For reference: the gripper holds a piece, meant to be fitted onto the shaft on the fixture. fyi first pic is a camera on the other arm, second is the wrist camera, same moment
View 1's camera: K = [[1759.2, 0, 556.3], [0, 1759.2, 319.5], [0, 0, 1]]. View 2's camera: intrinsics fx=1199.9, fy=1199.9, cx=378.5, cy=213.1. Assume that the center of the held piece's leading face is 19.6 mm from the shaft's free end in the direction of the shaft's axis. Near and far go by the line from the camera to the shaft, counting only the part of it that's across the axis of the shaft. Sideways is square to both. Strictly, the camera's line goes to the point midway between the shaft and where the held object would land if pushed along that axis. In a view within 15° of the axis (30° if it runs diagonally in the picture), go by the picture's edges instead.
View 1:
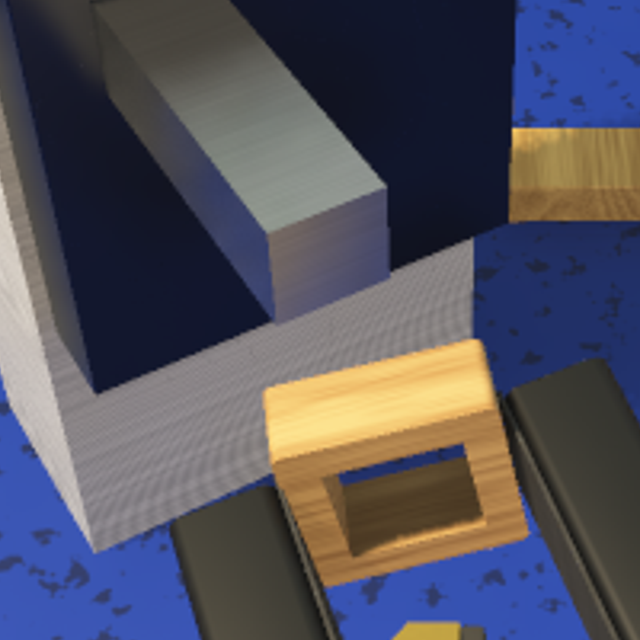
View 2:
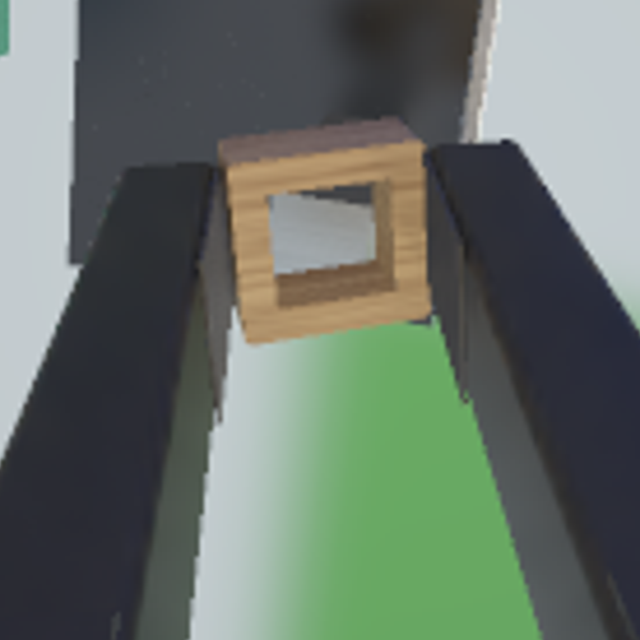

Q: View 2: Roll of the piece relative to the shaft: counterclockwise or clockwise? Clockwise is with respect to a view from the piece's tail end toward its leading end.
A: Counterclockwise
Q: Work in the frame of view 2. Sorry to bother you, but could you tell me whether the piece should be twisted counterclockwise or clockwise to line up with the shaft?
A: Clockwise
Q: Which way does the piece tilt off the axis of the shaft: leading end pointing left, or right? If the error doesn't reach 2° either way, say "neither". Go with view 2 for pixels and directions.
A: Left
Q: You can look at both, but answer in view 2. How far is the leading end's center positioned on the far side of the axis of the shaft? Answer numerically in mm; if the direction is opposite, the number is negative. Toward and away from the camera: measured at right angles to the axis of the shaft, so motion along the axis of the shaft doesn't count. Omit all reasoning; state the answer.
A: -12.7
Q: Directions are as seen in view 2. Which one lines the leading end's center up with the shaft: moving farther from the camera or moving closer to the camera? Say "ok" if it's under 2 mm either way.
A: Farther
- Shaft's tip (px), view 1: [331, 257]
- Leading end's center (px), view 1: [393, 430]
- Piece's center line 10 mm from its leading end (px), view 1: [404, 492]
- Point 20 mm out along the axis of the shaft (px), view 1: [409, 357]
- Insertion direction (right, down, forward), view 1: [-0.55, -0.63, 0.55]
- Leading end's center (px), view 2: [317, 215]
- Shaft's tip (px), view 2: [316, 246]
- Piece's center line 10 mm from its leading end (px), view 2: [331, 240]
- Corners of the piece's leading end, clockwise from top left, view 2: [215, 139], [402, 116], [409, 284], [234, 311]
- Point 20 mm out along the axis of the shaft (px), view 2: [292, 291]
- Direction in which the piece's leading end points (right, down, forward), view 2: [-0.24, -0.36, 0.90]
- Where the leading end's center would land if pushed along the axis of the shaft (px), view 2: [338, 176]
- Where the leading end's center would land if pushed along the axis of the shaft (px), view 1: [319, 331]
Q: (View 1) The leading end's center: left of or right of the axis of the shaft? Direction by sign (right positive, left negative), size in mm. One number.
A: -7.0
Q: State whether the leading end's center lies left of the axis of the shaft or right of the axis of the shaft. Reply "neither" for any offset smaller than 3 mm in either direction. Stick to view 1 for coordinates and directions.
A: Left
